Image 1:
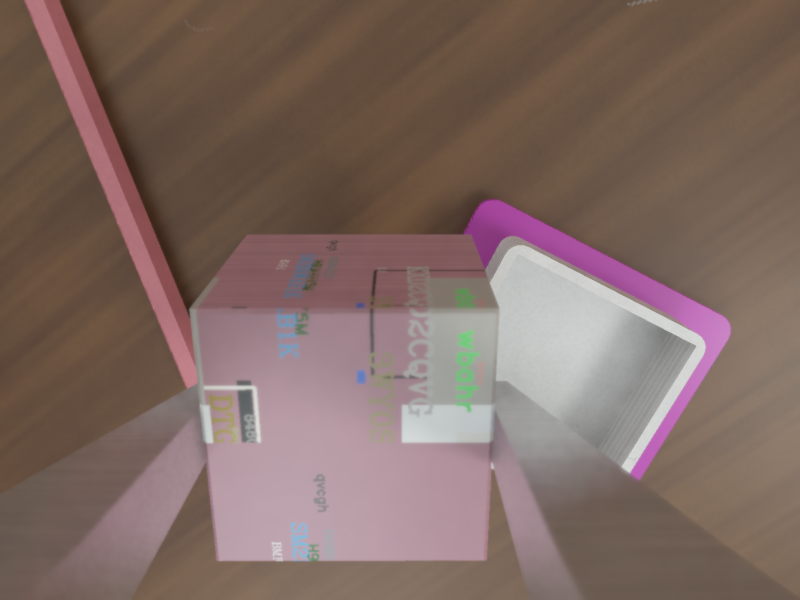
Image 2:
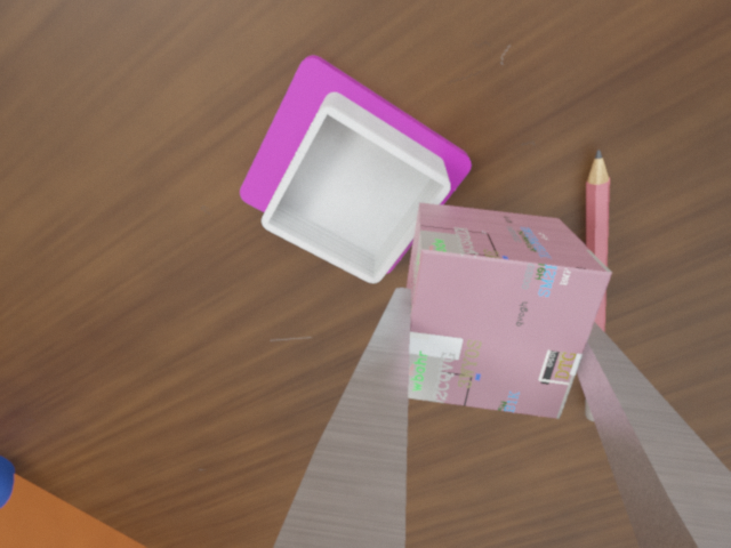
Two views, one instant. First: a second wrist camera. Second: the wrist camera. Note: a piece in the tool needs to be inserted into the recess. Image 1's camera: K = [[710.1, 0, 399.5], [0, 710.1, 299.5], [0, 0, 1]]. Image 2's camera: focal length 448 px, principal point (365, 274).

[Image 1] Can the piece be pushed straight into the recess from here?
No. Swing the piece's tail end 3.2° left and 9.5° closer to the camera, pivoting on its leading end. Twist it 26.5° clockwise, as seen from its tail end. Move the piece 41 mm right and 18 mm farther from the camera. Then guide it straight in.
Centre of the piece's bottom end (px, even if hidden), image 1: (361, 336)
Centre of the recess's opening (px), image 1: (557, 385)
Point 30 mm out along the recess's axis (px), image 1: (582, 436)
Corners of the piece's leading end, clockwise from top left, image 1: (250, 236), (468, 236), (461, 427), (264, 427)
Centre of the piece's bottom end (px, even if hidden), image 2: (474, 272)
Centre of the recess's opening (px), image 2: (353, 205)
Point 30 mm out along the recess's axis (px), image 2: (346, 250)
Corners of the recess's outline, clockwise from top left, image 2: (327, 113), (444, 186), (373, 278), (267, 223)
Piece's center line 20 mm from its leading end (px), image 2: (483, 300)
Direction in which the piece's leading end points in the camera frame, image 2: [0.10, -0.41, 0.91]
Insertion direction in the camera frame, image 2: [0.04, -0.56, 0.83]
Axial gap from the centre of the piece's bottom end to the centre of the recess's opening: 14 mm
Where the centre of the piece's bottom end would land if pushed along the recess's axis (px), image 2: (468, 251)
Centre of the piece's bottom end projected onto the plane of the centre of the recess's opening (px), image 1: (368, 321)
